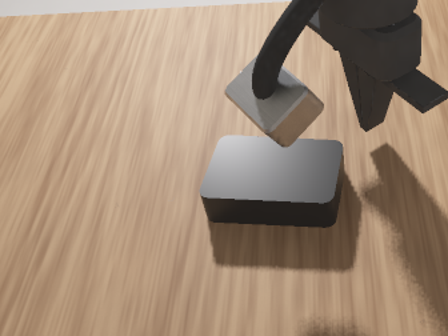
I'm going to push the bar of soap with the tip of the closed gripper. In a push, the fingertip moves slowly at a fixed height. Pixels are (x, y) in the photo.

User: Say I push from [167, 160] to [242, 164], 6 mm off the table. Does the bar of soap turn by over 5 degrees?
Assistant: Yes
